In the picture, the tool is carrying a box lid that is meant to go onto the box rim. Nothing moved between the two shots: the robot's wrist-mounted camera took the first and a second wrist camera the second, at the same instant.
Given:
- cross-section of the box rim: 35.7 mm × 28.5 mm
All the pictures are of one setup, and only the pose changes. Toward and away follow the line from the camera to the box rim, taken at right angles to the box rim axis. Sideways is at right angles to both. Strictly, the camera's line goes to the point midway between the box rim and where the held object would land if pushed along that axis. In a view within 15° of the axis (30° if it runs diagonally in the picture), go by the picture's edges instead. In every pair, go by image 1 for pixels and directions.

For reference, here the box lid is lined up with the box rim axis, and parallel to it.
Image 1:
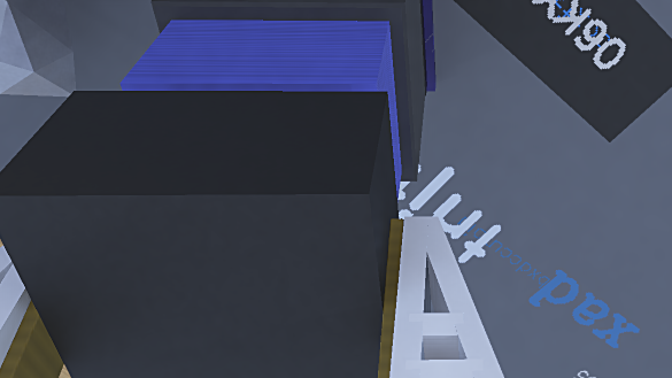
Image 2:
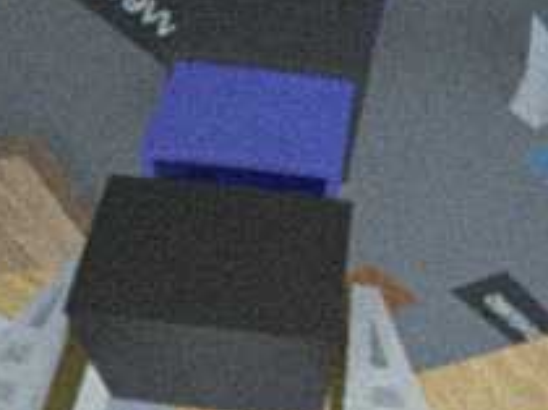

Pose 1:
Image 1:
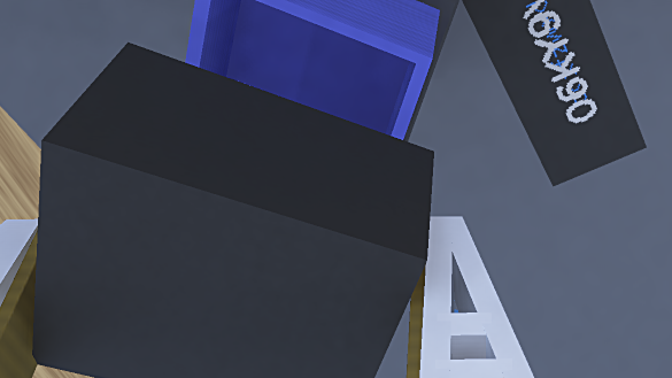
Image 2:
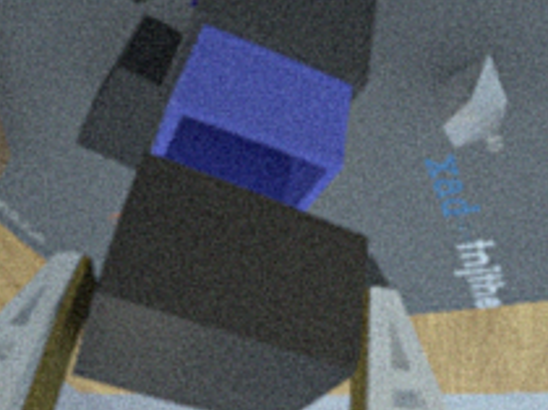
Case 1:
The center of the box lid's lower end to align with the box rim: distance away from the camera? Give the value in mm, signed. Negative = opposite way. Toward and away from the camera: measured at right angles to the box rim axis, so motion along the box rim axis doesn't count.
-6.8
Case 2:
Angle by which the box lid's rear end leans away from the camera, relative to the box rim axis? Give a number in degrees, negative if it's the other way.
+1

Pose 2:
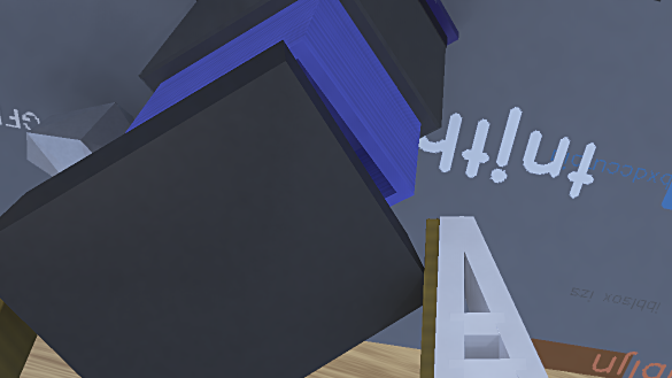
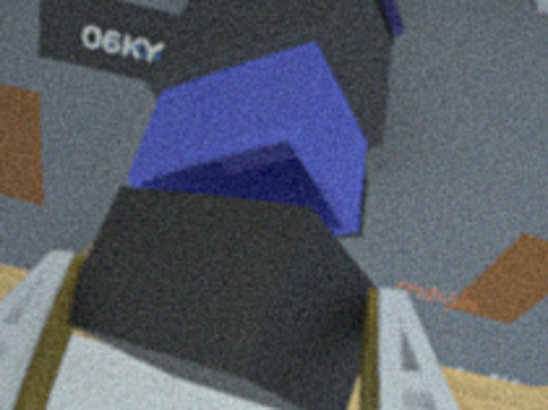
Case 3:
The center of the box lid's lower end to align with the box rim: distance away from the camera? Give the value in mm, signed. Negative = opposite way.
-3.0
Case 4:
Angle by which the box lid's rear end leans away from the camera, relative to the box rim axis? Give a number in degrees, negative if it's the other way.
-20

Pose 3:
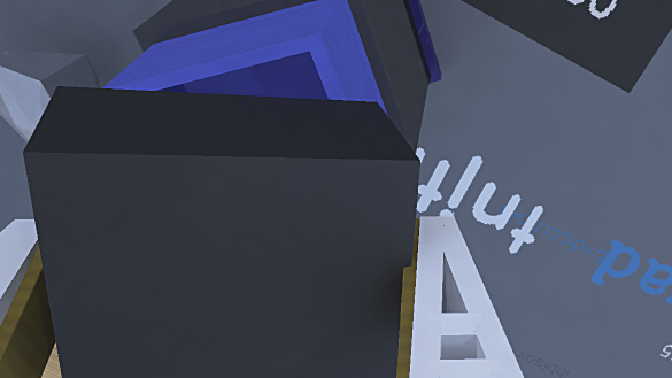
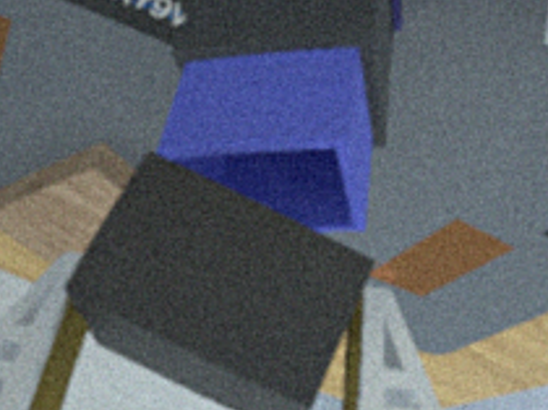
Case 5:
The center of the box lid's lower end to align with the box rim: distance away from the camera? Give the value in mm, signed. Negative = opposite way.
-1.8
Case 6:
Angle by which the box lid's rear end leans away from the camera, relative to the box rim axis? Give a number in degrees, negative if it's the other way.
-15
